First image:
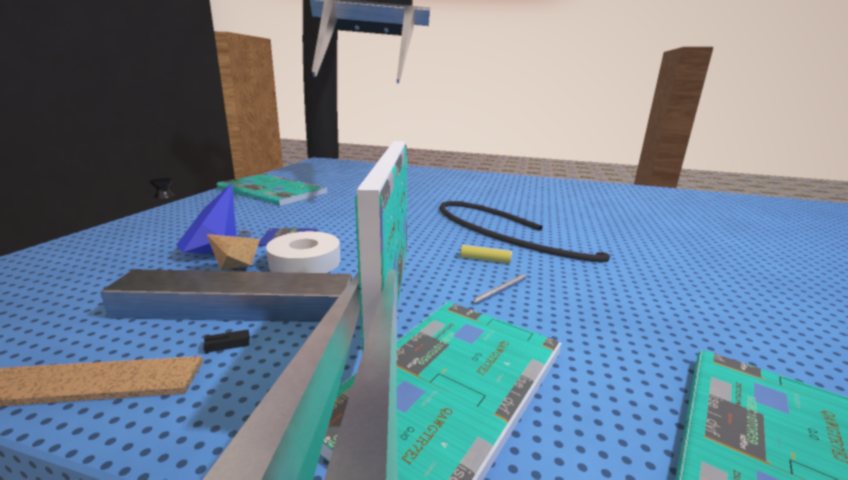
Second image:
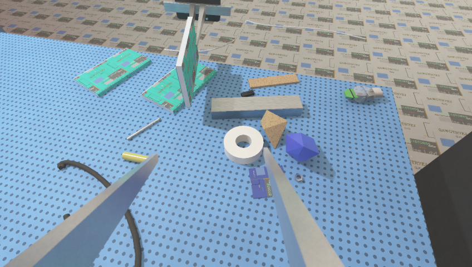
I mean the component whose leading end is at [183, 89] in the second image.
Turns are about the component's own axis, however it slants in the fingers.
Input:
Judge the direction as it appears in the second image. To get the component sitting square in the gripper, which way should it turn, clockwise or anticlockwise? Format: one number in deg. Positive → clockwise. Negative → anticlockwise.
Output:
4
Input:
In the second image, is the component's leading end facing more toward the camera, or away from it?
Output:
toward
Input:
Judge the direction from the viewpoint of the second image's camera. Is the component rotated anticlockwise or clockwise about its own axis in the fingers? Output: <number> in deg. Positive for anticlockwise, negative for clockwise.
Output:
4
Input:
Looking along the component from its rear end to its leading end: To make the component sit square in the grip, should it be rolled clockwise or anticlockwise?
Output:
anticlockwise
